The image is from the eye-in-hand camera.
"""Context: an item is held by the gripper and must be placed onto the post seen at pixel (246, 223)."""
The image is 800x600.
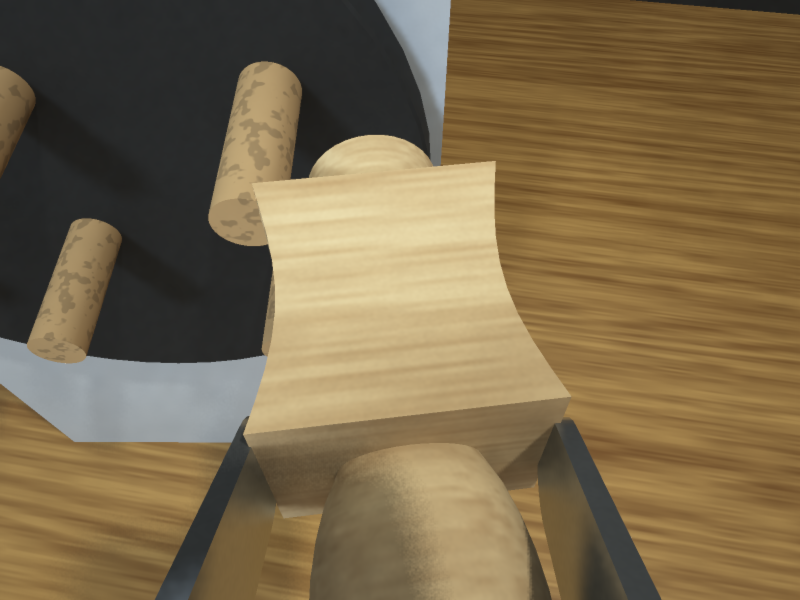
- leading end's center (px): x=372, y=186
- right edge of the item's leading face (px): x=433, y=190
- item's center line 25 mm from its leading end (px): x=387, y=297
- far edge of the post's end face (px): x=246, y=245
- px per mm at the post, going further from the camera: 3.2
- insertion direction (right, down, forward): [0.01, -0.84, 0.54]
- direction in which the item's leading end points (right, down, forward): [-0.12, -0.79, 0.60]
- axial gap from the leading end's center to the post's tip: 1.8 mm
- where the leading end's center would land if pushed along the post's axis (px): x=372, y=178
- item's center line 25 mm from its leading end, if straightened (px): x=367, y=305
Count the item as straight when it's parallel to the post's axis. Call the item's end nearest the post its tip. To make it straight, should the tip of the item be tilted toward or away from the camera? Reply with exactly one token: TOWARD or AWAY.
TOWARD
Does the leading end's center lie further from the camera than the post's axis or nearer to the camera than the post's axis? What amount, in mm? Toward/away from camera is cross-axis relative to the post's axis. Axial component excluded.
17.4 mm nearer
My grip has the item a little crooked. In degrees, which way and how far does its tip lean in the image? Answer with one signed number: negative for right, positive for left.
6°
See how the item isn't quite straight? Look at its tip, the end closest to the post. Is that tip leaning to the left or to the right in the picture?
Left
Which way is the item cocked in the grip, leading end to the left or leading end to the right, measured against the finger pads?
left
